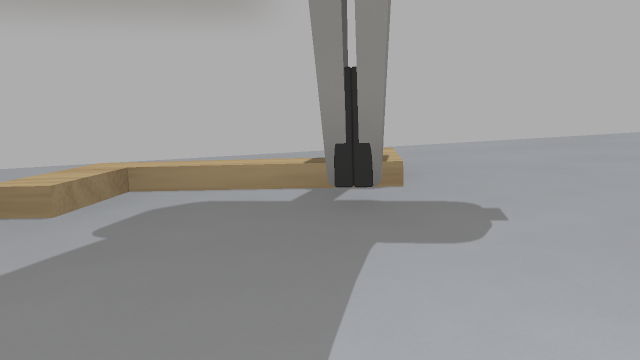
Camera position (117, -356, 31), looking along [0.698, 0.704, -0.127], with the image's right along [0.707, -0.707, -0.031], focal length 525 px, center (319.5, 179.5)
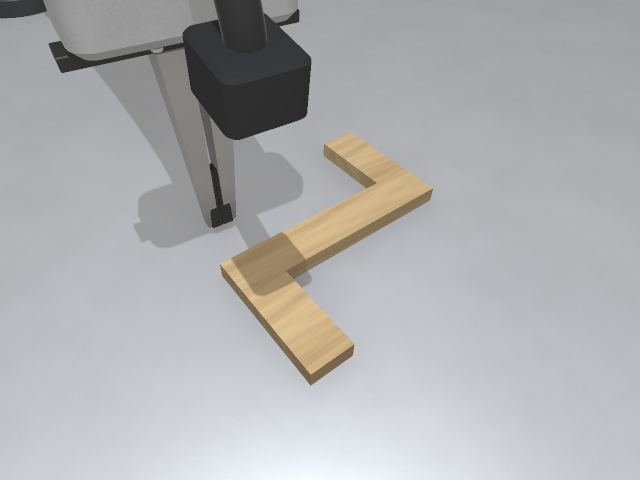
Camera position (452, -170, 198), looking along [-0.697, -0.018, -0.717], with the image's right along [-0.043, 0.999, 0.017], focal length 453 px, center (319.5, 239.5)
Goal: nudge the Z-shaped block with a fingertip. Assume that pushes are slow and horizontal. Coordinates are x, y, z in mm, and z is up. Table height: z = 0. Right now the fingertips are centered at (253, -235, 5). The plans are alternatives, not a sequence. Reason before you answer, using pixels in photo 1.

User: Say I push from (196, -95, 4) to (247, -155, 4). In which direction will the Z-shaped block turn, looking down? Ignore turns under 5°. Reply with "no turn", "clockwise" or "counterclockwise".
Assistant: Center of mass: (239, 173)
Path: (44, 180) to (211, 176)
Looking along the push, its line passes 1 mm left of the center of mass.
That leaves almost no lever to turn it.
Answer: no turn

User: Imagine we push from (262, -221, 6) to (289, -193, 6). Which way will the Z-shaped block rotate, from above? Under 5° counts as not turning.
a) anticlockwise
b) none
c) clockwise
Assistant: Center of mass: (239, 173)
Path: (341, 179) to (337, 168)
Looking along the push, its line passes 44 mm right of the center of mass.
Pushing on the right turns it counterclockwise.
Answer: a

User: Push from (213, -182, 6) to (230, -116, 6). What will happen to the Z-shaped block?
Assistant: Center of mass: (239, 173)
Path: (173, 186) to (134, 171)
Looking along the push, its line passes 37 mm left of the center of mass.
Pushing on the left turns it clockwise.
Answer: It slides, and turns clockwise by about 20° (seen from above).

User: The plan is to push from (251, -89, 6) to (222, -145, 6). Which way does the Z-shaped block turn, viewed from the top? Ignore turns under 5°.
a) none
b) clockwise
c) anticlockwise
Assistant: Center of mass: (239, 173)
Path: (148, 165) to (149, 177)
Looking along the push, its line passes 38 mm right of the center of mass.
Pushing on the right turns it counterclockwise.
Answer: c

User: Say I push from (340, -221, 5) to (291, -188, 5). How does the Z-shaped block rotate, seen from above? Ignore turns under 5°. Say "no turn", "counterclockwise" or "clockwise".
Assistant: Center of mass: (239, 173)
Path: (449, 163) to (332, 169)
The line of the push goes through the center of mass.
That leaves almost no lever to turn it.
Answer: no turn

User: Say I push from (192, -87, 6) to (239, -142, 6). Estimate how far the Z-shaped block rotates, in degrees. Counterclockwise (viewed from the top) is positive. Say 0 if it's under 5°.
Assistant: Center of mass: (239, 173)
Path: (28, 176) to (178, 173)
Looking along the push, its line passes 2 mm left of the center of mass.
That leaves almost no lever to turn it.
Answer: 0

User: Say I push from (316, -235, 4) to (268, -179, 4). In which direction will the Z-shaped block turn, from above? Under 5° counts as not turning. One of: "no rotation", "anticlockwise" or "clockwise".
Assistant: Center of mass: (239, 173)
Path: (449, 171) to (280, 174)
Looking along the push, its line passes 1 mm right of the center of mass.
That leaves almost no lever to turn it.
Answer: no rotation
